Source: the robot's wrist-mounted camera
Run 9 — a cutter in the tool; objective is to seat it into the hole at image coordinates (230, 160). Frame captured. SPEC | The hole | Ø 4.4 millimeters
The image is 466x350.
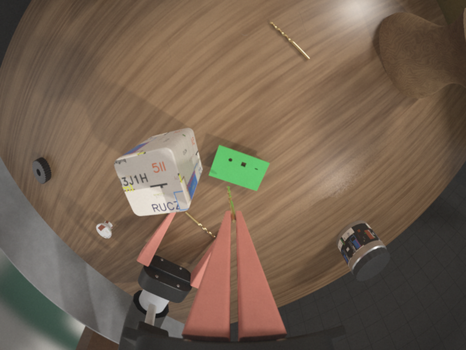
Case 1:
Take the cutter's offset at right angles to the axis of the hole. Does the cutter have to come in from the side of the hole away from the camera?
Yes
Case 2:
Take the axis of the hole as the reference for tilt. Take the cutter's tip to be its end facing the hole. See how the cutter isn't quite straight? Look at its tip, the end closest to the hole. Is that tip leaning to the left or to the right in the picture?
Left
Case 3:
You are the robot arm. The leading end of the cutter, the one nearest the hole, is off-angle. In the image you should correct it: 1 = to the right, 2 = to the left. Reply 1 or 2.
1
